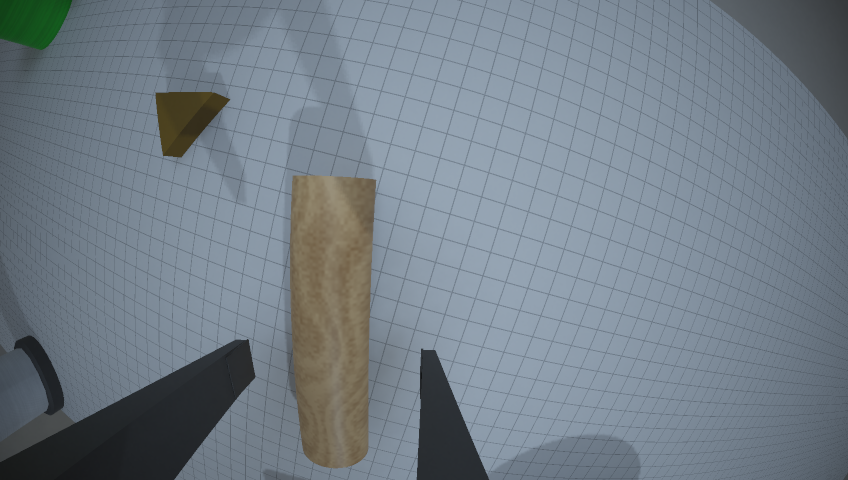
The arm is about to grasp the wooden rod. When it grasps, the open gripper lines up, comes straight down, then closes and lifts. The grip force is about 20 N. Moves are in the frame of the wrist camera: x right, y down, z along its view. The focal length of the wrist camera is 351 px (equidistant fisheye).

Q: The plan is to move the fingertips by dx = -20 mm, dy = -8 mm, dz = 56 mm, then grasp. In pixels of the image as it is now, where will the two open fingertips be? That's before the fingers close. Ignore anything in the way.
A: (265, 308) and (382, 313)

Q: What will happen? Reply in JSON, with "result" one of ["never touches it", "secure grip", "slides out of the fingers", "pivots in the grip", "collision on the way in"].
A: {"result": "secure grip"}

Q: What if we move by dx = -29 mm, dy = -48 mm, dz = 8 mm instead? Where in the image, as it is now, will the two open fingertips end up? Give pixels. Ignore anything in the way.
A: (197, 231) and (340, 229)
